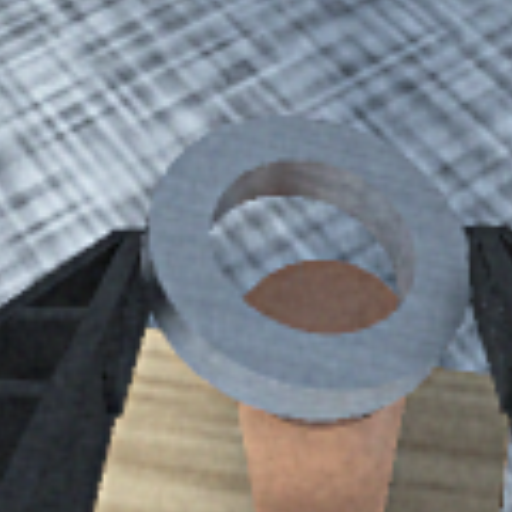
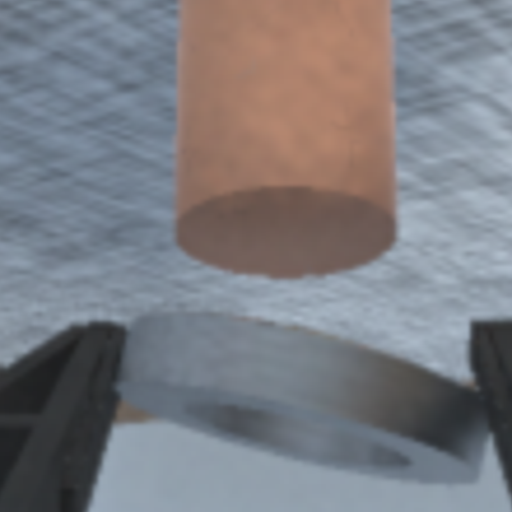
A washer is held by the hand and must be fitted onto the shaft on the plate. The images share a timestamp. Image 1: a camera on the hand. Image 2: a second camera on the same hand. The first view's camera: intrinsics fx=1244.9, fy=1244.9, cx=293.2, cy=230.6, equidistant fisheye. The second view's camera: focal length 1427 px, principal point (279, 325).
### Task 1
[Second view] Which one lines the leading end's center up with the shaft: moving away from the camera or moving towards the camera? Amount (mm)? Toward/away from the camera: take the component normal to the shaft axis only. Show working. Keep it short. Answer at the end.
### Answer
The second view: leading end at (311, 369), shaft at (286, 235)
The first view: leading end at (300, 277), shaft at (321, 341)
Let g be the gap along the axis, d the offset away from the second view's camera, and s the offset to the right in the second view
s ≈ 2.1 mm
In the second view it looks 11.7 mm out along the axis: 0.91 g + 0.41 d = 11.7
In the first view it looks 6.4 mm out along the axis: 0.4 g + 0.92 d - 0.02 s = 6.4
Solving: g = 12.1 mm, d = 1.8 mm
Answer: Towards, 1.8 mm

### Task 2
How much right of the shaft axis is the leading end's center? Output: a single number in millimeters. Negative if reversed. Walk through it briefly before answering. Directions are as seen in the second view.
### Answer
Leading end at (311, 369), shaft at (286, 235)
Gap along the axis ≈ 12.0 mm
Pushed straight on, it lands at (310, 243)
Its miss has a component of 23.8 px right
Scale that way ≈ 11.16 px/mm
Offset = 23.8 / 11.16 = 2.1 mm
Answer: +2.1

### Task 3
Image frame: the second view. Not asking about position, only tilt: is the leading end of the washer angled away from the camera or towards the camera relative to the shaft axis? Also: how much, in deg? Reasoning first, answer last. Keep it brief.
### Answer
If it were straight, the washer would be seen about 71° from end-on
It's seen about 79° from end-on
Its back end leans 79 - 71 = 8° away from the camera, so its leading end points towards the camera
Answer: Towards, 8°
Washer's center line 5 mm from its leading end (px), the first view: (312, 249)
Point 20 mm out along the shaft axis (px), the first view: (322, 256)
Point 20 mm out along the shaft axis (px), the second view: (287, 453)
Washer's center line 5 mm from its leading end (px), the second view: (297, 424)
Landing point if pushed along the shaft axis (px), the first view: (301, 326)
